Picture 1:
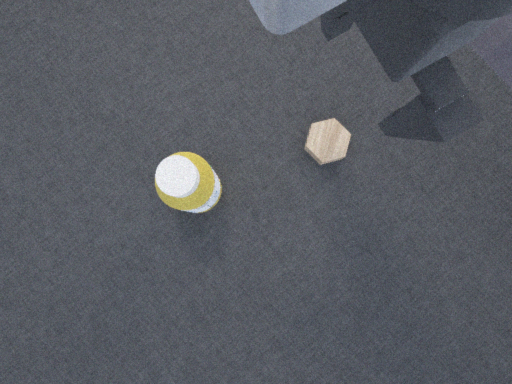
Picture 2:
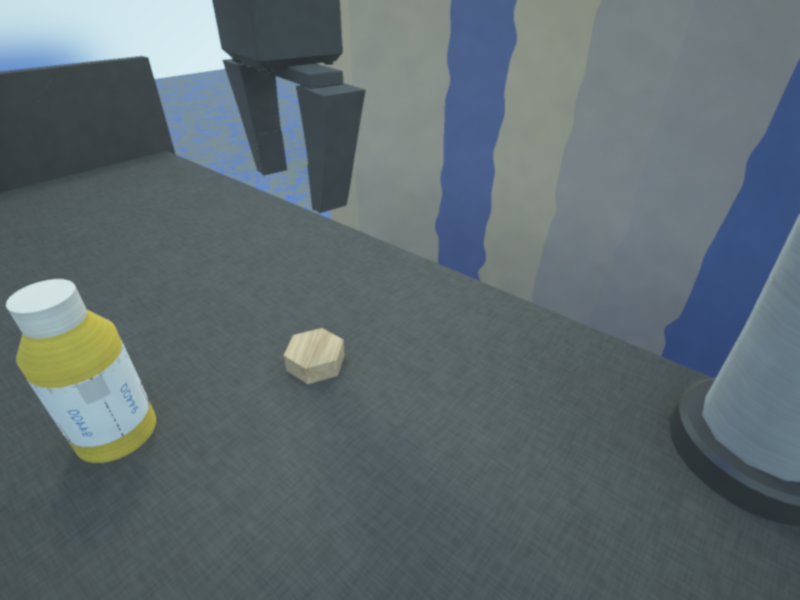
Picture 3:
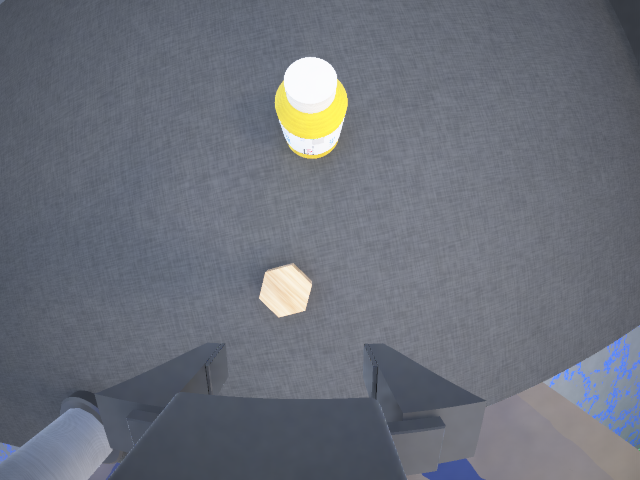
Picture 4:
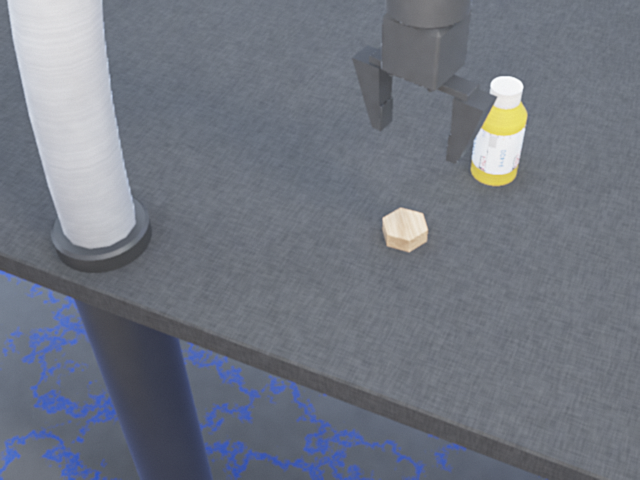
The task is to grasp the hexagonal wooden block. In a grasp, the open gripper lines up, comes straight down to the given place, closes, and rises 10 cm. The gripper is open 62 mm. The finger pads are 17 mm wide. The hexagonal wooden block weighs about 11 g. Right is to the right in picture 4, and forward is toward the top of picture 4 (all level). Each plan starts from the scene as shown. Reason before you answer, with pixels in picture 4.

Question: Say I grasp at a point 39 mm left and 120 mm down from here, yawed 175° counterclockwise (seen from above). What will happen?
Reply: Open fingertips: (342, 228) and (394, 260)
Their height above the table: 6 mm
Way in: clear.
Between the pads: nothing. They close 6 mm to the side of it.
Answer: The fingers miss it, and close on air.

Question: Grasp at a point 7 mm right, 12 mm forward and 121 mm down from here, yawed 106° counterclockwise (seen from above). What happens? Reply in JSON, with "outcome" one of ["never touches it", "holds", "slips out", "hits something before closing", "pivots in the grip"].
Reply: Open fingertips: (407, 257) and (427, 212)
Their height above the table: 5 mm
Way in: clear.
The fingers overlap it by 10 mm from their tips.
Width at the pads: 36 mm
Once gripped, the pads press on it head-on.
Weight: about 11 g
Center of mass: (404, 229), 12 mm horizontally from the middle of where it's gripped
The pads can hold that.
Answer: {"outcome": "holds"}

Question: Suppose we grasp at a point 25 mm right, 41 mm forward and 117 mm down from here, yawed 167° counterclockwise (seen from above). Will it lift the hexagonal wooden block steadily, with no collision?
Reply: Open fingertips: (412, 191) and (458, 226)
Their height above the table: 9 mm
Way in: clear.
Between the pads: nothing. They close 9 mm to the side of it.
Answer: No

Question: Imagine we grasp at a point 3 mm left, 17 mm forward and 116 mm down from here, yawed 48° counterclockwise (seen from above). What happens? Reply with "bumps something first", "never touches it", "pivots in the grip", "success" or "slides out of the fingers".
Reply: Open fingertips: (373, 232) and (439, 222)
Their height above the table: 10 mm
Way in: clear.
The fingers overlap it by 5 mm from their tips.
Width at the pads: 37 mm
Once gripped, the pads press on it head-on.
Weight: about 11 g
Center of mass: (404, 229), 0 mm horizontally from the middle of where it's gripped
The pads can hold that.
Answer: success

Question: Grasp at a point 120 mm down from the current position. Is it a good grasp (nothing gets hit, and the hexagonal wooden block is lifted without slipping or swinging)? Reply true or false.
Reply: Open fingertips: (383, 229) and (440, 258)
Their height above the table: 6 mm
Way in: a finger hits the hexagonal wooden block at (387, 217).
Answer: false

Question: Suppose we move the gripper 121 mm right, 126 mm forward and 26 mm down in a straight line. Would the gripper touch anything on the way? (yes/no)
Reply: Path of the gripper's tip: (418, 140) to (536, 73)
Height above the table: 126 mm to 100 mm
Nothing is in the way.
Answer: no

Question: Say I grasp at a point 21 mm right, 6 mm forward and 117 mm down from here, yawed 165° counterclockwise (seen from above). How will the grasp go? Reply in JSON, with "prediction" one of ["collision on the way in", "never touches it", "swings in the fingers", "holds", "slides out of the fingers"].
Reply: Open fingertips: (411, 217) and (458, 255)
Their height above the table: 9 mm
Way in: a finger hits the hexagonal wooden block at (405, 216).
Answer: {"prediction": "collision on the way in"}

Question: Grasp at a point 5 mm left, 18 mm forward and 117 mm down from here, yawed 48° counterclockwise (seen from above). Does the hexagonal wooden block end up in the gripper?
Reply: Open fingertips: (371, 232) and (436, 222)
Their height above the table: 8 mm
Way in: clear.
The fingers overlap it by 6 mm from their tips.
Width at the pads: 37 mm
Once gripped, the pads press on it head-on.
Weight: about 11 g
Center of mass: (404, 229), 2 mm horizontally from the middle of where it's gripped
The pads can hold that.
Answer: Yes.
